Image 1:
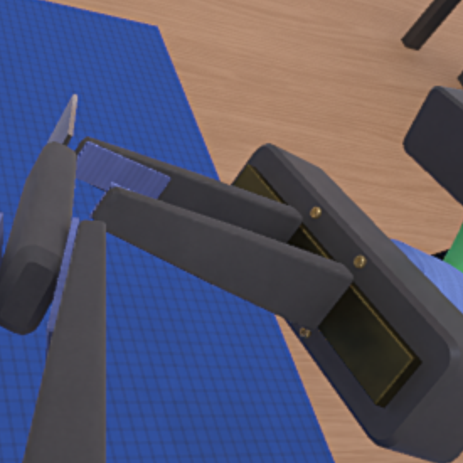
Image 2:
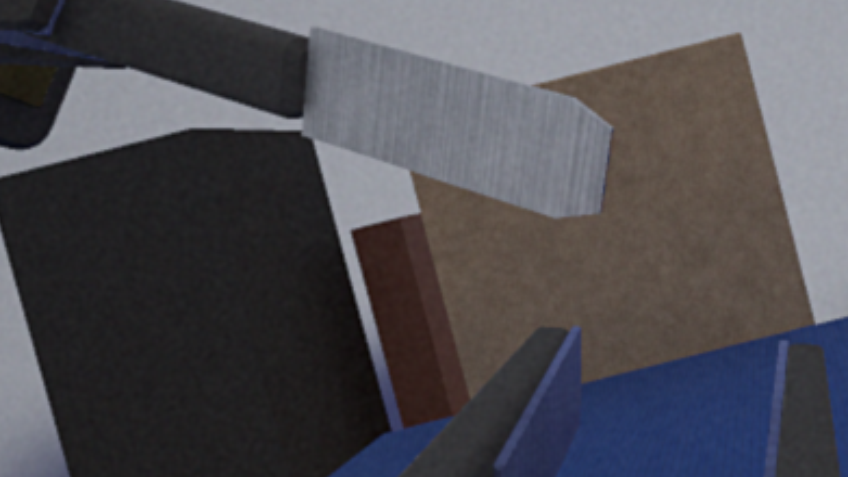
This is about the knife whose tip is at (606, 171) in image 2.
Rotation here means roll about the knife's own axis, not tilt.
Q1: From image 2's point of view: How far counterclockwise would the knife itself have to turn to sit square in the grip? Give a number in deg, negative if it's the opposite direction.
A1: -25
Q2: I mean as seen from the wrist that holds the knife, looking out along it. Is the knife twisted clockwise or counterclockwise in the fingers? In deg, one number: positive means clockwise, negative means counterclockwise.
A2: 25
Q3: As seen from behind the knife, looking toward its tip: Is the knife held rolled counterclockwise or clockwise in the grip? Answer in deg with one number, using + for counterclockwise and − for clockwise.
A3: -25
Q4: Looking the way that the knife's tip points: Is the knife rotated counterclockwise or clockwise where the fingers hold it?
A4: Clockwise
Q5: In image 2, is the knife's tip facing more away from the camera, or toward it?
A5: Toward
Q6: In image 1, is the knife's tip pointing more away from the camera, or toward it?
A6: Away
